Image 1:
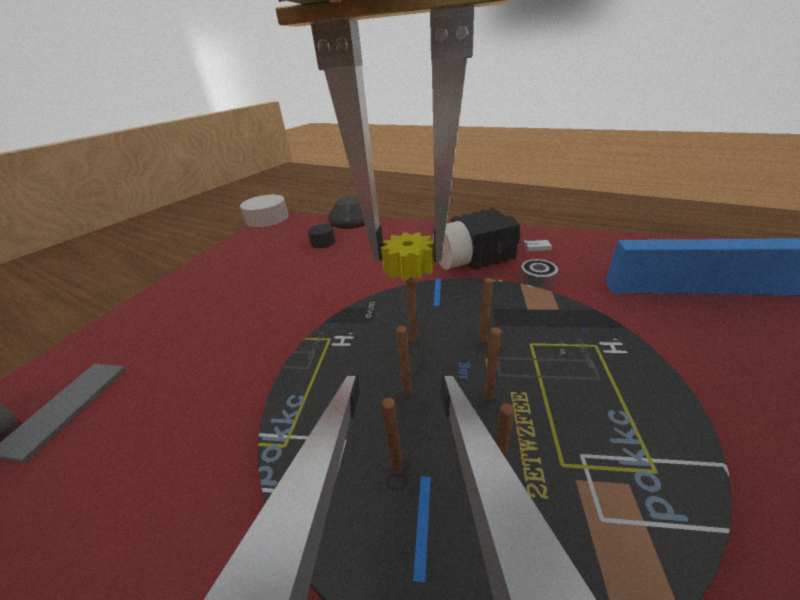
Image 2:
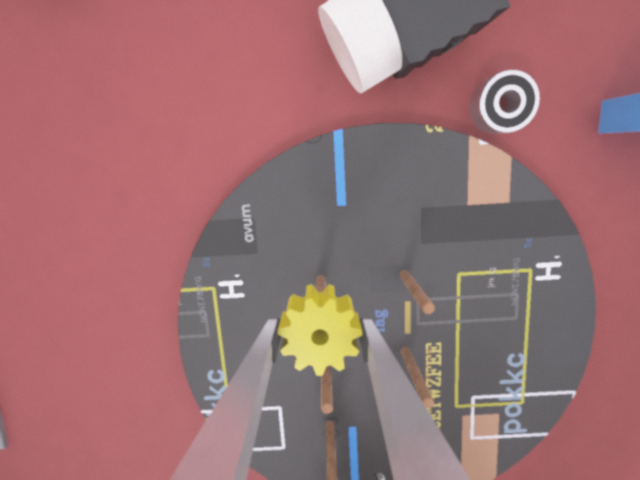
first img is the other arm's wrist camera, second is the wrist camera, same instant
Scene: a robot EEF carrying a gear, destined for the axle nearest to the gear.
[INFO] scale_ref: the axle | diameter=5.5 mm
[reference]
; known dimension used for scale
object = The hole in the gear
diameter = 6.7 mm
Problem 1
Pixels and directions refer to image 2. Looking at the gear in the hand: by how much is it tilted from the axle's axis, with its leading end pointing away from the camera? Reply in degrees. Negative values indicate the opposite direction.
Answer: 0
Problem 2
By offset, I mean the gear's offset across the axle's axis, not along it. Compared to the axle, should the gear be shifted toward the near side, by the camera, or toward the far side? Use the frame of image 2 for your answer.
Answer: Toward the far side, 1.5 mm.
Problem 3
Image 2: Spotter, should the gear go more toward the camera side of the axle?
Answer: No
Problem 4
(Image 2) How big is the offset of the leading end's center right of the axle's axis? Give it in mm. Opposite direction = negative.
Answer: -0.4
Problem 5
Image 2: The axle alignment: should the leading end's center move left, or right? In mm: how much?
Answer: 0.4 mm right
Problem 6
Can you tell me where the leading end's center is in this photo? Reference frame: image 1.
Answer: [409, 266]
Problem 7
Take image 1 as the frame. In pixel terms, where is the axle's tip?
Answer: [410, 279]
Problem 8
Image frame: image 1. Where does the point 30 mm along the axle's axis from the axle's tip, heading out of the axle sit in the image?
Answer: [407, 235]
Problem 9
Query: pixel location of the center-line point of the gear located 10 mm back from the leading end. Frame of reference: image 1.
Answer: [408, 252]
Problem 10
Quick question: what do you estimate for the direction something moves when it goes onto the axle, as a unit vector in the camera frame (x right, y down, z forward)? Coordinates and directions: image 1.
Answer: [0.07, 0.82, 0.57]
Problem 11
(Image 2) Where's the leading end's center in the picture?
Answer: [319, 319]
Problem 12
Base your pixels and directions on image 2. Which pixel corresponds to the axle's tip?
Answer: [320, 314]
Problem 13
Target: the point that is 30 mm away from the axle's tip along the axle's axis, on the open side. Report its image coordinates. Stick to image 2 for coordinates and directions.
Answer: [321, 349]
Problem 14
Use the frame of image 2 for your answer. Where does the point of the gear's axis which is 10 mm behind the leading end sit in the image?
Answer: [319, 330]
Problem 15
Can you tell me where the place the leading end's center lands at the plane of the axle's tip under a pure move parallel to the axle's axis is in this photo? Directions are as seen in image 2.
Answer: [319, 311]
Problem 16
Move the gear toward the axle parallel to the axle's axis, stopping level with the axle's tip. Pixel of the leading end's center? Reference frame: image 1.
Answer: [410, 278]
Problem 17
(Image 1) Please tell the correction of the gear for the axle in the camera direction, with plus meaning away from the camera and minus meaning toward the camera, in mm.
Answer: -1.5 mm
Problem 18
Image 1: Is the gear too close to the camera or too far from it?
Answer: Too far
